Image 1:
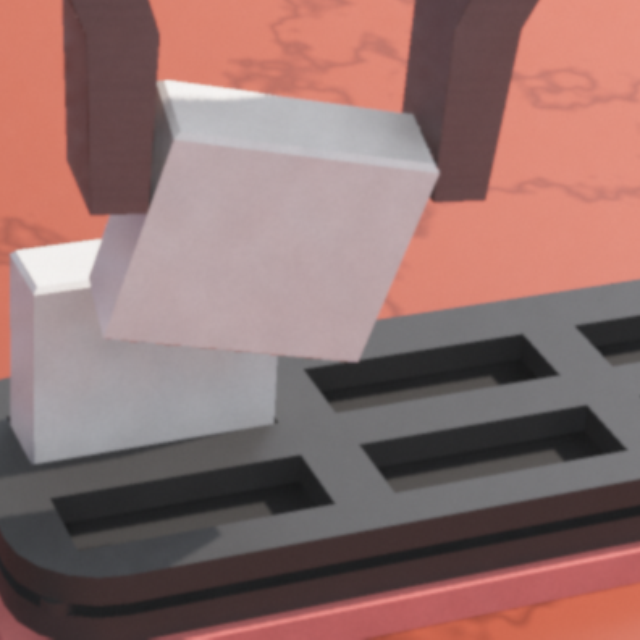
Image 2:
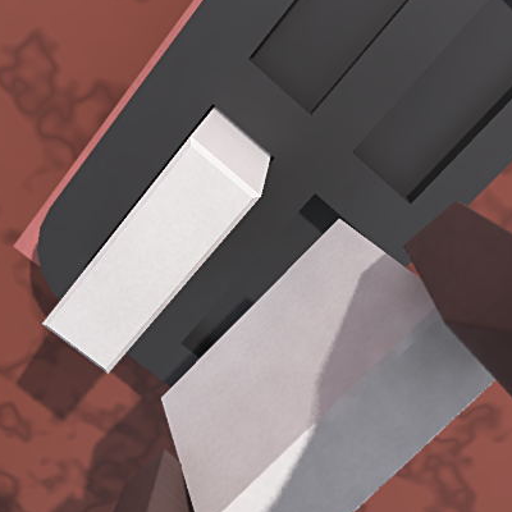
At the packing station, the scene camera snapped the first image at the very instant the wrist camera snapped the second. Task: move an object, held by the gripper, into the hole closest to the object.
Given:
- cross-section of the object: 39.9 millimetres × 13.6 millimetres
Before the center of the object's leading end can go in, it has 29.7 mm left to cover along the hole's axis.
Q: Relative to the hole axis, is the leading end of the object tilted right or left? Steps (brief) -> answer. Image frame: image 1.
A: Leading end at (222, 324)
30 mm back along its center line: (283, 166)
If it were straight, that would be at (229, 143)
The difference has a component of 55.1 px right
At about 7.0 px/mm, that's 55.1 / 7.0 = 7.9 mm
Its rear end leans asin(7.9 / 30) = 15° that way, so its leading end points left
=> Left

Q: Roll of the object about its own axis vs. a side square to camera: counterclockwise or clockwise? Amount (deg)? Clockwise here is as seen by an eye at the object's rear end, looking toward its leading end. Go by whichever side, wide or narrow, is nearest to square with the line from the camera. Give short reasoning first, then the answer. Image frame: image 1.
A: Across its leading end, its midline runs from (99, 312) to (340, 335)
Square to the camera, that would run from (102, 278) to (341, 370)
So it's rolled about 25° counterclockwise
=> Counterclockwise, 25°

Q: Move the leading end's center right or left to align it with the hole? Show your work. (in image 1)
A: Leading end at (222, 324), hole at (193, 501)
Gap along the axis ≈ 29.7 mm
Pushed straight in, it lands at (216, 491)
Its miss has a component of 22.6 px right
Scale that way ≈ 6.51 px/mm
Offset = 22.6 / 6.51 = 3.5 mm
=> Left

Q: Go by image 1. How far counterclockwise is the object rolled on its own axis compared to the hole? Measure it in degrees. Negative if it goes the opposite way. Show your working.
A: Across its leading end, its midline runs from (99, 312) to (340, 335)
Matched to the hole, that would run from (102, 321) to (336, 326)
So it's rolled about 6° clockwise
=> -6

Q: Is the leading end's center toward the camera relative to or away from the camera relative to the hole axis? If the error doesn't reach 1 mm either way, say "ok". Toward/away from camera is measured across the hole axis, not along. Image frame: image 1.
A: Away

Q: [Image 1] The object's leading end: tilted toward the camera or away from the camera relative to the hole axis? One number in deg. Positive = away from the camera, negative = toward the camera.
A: 8

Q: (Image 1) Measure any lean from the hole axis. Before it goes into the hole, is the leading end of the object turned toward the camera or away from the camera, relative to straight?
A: away
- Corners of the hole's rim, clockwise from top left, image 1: (49, 498), (301, 454), (335, 504), (78, 551)
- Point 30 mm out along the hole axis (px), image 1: (198, 331)
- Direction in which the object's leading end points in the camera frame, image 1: [-0.33, 0.77, 0.55]
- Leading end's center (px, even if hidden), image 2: (275, 334)
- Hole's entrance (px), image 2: (273, 295)
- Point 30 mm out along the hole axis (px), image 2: (265, 358)
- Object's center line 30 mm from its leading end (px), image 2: (335, 422)
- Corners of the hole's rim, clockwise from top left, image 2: (315, 193), (372, 243), (235, 386), (180, 343)
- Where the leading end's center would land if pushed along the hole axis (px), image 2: (281, 275)
